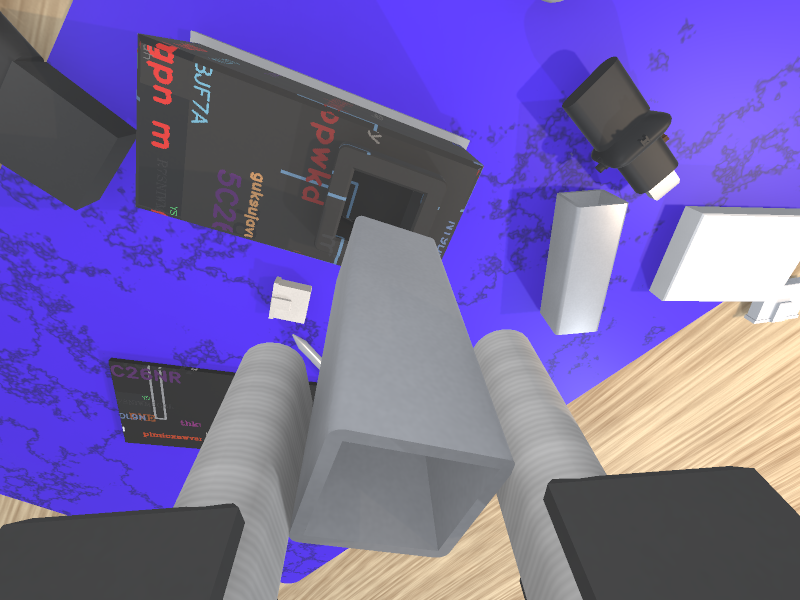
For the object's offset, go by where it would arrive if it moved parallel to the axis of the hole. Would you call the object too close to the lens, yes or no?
No
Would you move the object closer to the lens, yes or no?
Yes
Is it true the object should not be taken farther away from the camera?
Yes
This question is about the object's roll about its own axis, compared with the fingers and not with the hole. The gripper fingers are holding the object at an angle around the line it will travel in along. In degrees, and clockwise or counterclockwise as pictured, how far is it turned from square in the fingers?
21 degrees, clockwise
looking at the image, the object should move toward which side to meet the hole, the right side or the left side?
the left side
